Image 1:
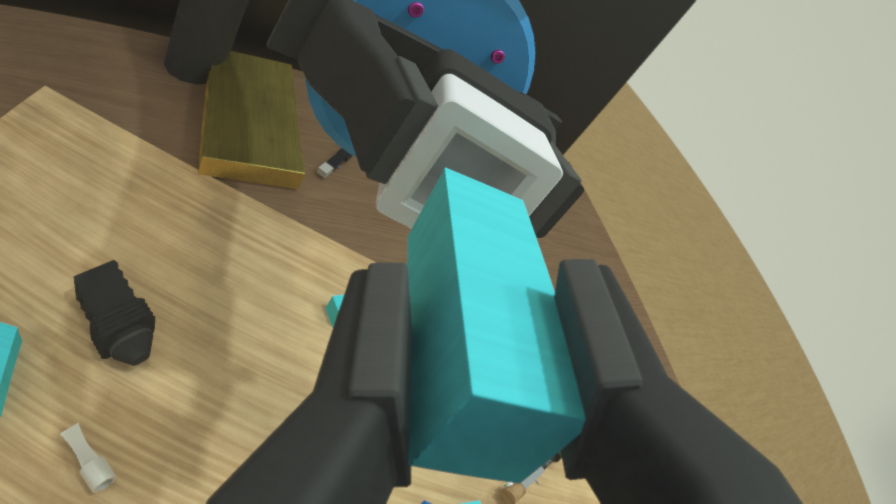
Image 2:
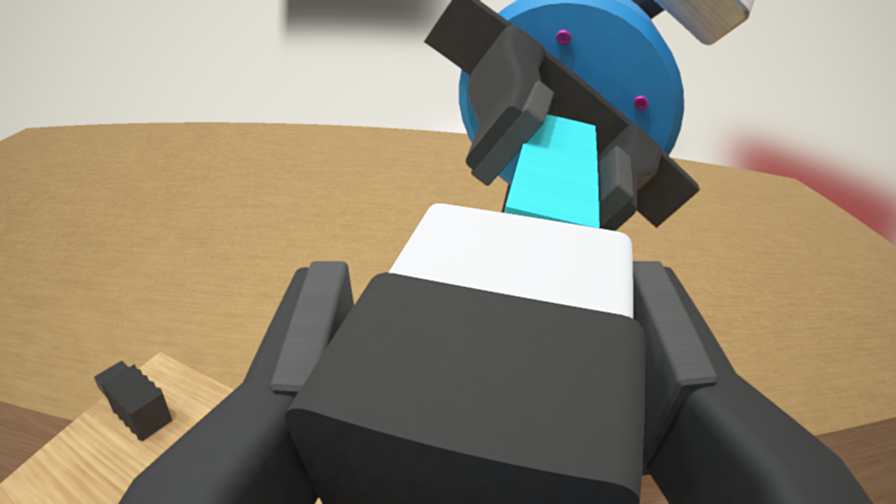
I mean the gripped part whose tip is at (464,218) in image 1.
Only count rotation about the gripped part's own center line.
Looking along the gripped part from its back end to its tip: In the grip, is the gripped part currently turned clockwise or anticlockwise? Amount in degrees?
clockwise, 26.9°
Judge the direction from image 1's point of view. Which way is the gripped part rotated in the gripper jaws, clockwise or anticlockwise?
clockwise
